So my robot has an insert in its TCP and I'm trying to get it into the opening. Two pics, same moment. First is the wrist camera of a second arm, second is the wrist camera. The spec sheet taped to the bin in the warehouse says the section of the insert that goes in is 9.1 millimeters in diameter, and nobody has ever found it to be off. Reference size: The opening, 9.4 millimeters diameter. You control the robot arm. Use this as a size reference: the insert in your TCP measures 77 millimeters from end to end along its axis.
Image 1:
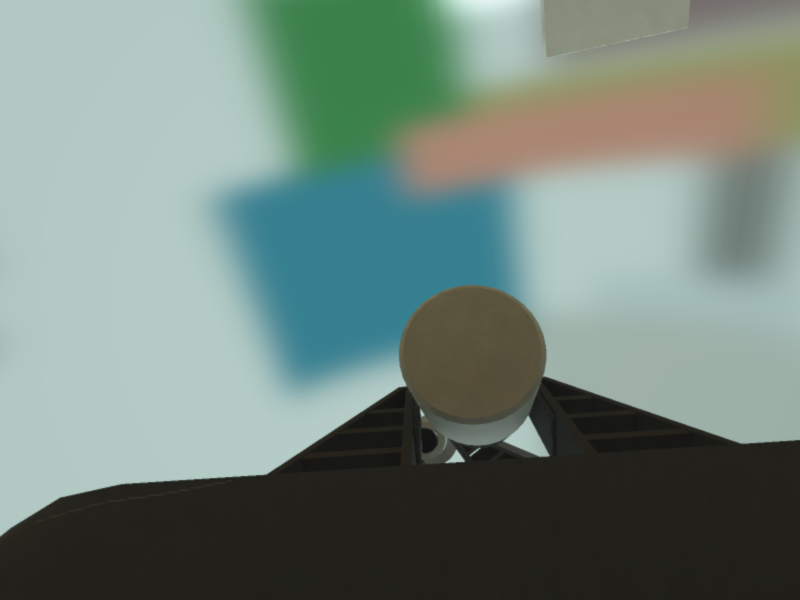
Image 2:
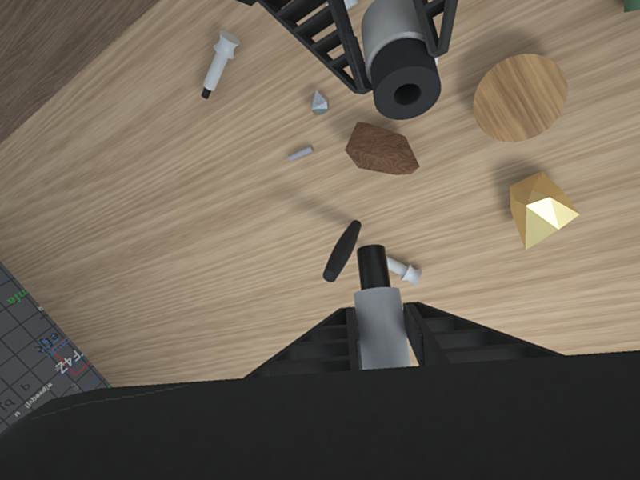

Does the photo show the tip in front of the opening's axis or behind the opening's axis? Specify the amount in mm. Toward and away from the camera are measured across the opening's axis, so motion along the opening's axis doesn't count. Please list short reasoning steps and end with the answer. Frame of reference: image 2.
Image 2: tip at (370, 248), opening at (407, 95)
Image 1: tip at (424, 440), opening at (476, 401)
Let g be the gap along the axis, d the offset away from image 2's camera, and s the offset to the right in image 2
s ≈ -18.8 mm
In image 2 it looks 41.4 mm out along the axis: 0.68 g + 0.73 d + 0.07 s = 41.4
In image 1 it looks 12.5 mm out along the axis: 0.22 g - 0.9 d - 0.38 s = 12.5
Solving: g = 54.8 mm, d = 7.4 mm
Final answer: Behind, 7.4 mm

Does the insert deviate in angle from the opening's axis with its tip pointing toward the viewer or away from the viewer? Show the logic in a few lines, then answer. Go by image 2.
Tip at (370, 248)
30 mm back along its center line: (383, 347)
If it were straight, that would be at (380, 345)
The difference has a component of 4.0 px away from the viewer
At about 0.83 px/mm, that's 4.0 / 0.83 = 4.8 mm
Its tail end leans asin(4.8 / 30) = 9° that way, so its tip points toward the viewer
Final answer: Toward

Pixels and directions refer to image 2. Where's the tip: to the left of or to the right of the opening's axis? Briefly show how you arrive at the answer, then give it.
Tip at (370, 248), opening at (407, 95)
Gap along the axis ≈ 54.5 mm
Pushed straight in, it lands at (358, 121)
Its miss has a component of 52.2 px to the left
Scale that way ≈ 2.78 px/mm
Offset = 52.2 / 2.78 = 18.8 mm
Final answer: Left
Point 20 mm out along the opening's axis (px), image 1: (478, 416)
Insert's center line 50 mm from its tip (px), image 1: (431, 439)
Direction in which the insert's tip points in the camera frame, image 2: [-0.08, -0.94, 0.33]
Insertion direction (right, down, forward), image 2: [-0.02, -0.88, 0.47]
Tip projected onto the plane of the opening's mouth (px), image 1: (399, 409)
